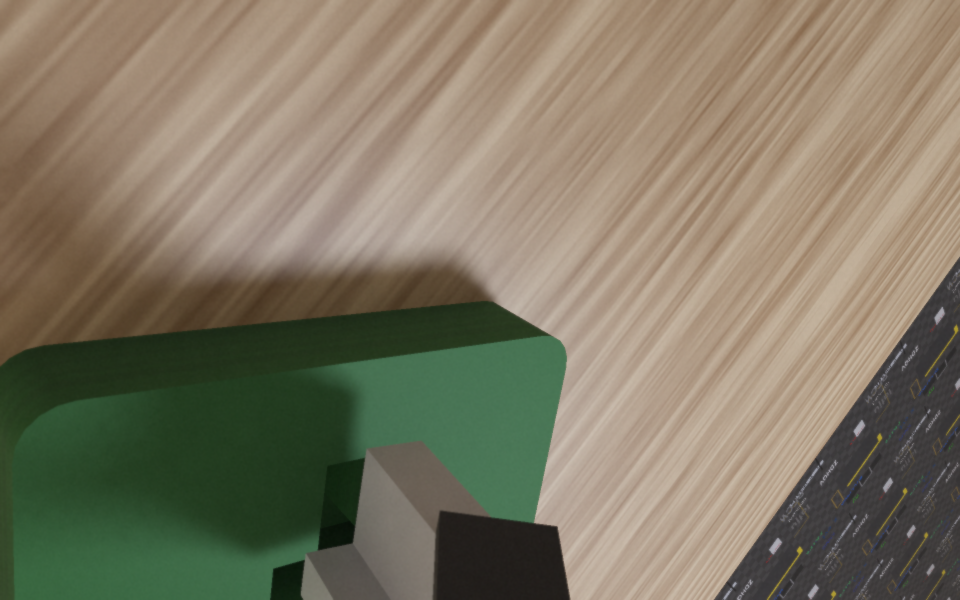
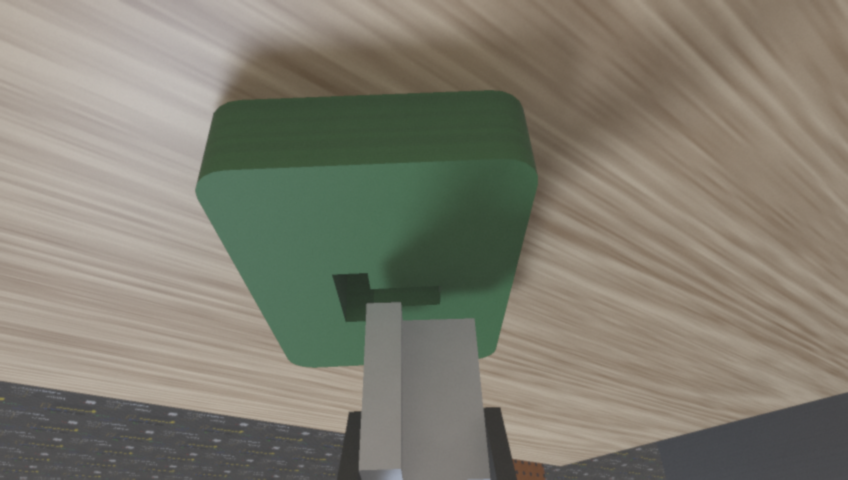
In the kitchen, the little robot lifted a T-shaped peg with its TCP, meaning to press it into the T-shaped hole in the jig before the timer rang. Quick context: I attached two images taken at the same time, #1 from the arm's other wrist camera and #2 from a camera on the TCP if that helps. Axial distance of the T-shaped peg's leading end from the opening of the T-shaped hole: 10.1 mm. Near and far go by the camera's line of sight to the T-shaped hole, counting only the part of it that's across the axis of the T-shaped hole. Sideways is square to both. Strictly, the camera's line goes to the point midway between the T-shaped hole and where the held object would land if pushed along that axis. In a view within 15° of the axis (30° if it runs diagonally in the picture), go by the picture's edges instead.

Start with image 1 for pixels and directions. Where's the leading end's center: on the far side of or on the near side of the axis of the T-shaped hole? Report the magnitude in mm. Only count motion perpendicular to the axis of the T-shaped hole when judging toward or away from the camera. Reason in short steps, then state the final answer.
Image 1: leading end at [383, 513], T-shaped hole at [346, 526]
Image 2: leading end at [422, 330], T-shaped hole at [389, 297]
Let g be the gap along the axis, d the offset away from image 1's camera, and s the offset to the right in image 1
s ≈ 6.6 mm
In image 1 it looks 2.9 mm out along the axis: 0.72 g + 0.69 d - 0.02 s = 2.9
In image 2 it looks 9.0 mm across the axis (right is positive): -0.73 d + 0.68 s = 9.0
Solving: g = 10.1 mm, d = -6.2 mm
So: 6.2 mm to the near side
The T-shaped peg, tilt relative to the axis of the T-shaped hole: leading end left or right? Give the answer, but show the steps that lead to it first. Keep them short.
Leading end at [383, 513]
10 mm back along its center line: [408, 545]
If it were straight, that would be at [413, 543]
The difference has a component of 5.4 px left
At about 5.96 px/mm, that's 5.4 / 5.96 = 0.9 mm
Its tail end leans asin(0.9 / 10) = 5° that way, so its leading end points right
So: right
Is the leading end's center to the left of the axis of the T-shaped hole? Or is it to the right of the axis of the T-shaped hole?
right
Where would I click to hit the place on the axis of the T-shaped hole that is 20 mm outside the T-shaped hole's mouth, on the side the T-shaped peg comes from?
[401, 587]
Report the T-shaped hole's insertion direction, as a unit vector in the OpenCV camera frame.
[-0.59, -0.35, 0.73]
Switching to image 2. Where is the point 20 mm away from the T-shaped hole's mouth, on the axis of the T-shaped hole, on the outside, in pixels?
[390, 363]
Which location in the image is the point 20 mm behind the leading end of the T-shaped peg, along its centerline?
[424, 397]
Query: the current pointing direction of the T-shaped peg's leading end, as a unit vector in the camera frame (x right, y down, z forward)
[-0.03, -0.77, 0.64]
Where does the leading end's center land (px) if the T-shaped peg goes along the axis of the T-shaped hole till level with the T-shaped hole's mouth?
[420, 298]
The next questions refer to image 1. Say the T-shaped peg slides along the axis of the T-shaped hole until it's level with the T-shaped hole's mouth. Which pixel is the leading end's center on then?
[356, 485]
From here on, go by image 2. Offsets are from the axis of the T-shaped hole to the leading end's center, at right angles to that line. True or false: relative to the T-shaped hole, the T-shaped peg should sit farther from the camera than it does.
False
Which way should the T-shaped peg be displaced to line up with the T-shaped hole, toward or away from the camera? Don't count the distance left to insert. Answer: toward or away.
toward
